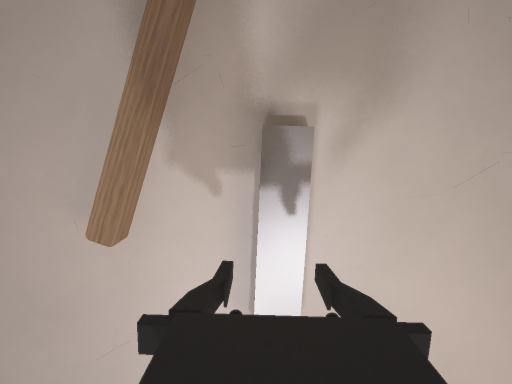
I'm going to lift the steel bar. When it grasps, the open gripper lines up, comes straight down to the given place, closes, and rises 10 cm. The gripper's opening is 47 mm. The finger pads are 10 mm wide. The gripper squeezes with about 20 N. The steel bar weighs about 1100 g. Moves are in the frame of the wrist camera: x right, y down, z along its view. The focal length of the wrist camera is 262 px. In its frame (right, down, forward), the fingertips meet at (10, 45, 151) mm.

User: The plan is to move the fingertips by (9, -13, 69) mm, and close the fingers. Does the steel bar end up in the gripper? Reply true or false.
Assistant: true

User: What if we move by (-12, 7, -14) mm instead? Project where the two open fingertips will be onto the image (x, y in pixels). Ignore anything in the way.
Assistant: (208, 290) and (298, 292)
